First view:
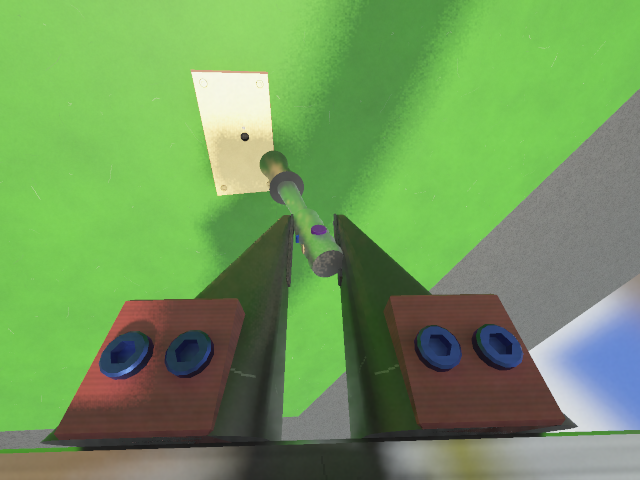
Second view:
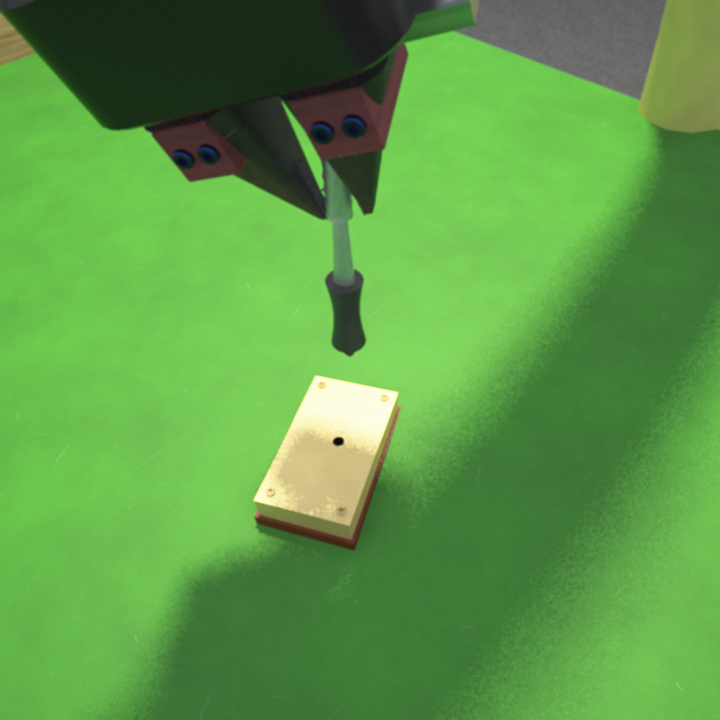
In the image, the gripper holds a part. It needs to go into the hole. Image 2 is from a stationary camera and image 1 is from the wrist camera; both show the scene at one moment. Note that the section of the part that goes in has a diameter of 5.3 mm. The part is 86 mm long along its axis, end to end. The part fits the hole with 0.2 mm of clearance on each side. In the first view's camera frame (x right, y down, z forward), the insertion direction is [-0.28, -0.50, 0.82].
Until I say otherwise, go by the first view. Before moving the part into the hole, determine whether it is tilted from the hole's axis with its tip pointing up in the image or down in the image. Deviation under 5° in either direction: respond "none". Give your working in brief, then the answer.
Tip at (271, 160)
50 mm back along its center line: (293, 201)
If it were straight, that would be at (289, 195)
The difference has a component of 5.8 px down in the image
At about 2.73 px/mm, that's 5.8 / 2.73 = 2.1 mm
Its back end leans asin(2.1 / 50) = 2° that way, so its tip points up in the image
So: none

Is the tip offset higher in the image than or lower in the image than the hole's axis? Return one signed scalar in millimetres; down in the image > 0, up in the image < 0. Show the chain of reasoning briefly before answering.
Tip at (271, 160), hole at (244, 136)
Gap along the axis ≈ 62.9 mm
Pushed straight in, it lands at (260, 138)
Its miss has a component of 2.6 px down in the image
Scale that way ≈ 1.53 px/mm
Offset = 2.6 / 1.53 = 1.7 mm
So: +1.7

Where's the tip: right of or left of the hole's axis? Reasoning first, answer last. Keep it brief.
Tip at (271, 160), hole at (244, 136)
Gap along the axis ≈ 62.9 mm
Pushed straight in, it lands at (260, 138)
Its miss has a component of 15.1 px right
Scale that way ≈ 1.46 px/mm
Offset = 15.1 / 1.46 = 10.3 mm
So: right

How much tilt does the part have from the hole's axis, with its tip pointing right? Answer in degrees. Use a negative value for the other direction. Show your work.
Tip at (271, 160)
50 mm back along its center line: (293, 201)
If it were straight, that would be at (289, 195)
The difference has a component of 4.2 px right
At about 2.88 px/mm, that's 4.2 / 2.88 = 1.5 mm
Its back end leans asin(1.5 / 50) = 2° that way, so its tip points left
So: -2
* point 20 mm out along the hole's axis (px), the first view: (246, 142)
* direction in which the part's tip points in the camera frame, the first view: [-0.31, -0.53, 0.79]
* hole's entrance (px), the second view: (338, 441)
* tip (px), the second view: (349, 354)
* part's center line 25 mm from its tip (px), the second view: (346, 308)
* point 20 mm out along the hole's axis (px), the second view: (335, 414)
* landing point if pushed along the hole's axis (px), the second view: (358, 448)

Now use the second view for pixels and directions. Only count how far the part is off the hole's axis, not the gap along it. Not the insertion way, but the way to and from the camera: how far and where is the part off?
5.6 mm too close to the camera

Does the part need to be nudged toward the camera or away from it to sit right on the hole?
Away from it
